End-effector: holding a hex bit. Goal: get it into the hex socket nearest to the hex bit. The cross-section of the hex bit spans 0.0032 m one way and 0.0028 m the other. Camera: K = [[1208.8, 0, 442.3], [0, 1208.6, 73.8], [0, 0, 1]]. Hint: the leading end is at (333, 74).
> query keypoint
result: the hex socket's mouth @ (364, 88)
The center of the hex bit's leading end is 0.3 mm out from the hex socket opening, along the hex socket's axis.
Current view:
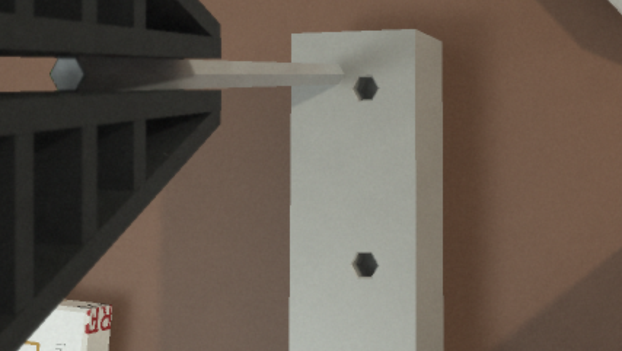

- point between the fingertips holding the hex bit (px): (175, 74)
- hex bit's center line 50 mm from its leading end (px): (188, 74)
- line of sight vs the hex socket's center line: 18°
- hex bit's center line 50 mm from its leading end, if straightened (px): (163, 28)
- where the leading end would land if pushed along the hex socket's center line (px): (334, 74)
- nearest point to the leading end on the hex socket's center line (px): (364, 88)
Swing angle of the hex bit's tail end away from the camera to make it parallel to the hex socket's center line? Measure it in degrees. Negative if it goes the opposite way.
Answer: 4
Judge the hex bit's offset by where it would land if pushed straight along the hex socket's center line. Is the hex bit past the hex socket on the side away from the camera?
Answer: Yes
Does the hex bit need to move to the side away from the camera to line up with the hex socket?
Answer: No
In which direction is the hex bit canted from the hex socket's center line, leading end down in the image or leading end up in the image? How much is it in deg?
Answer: up, 4°
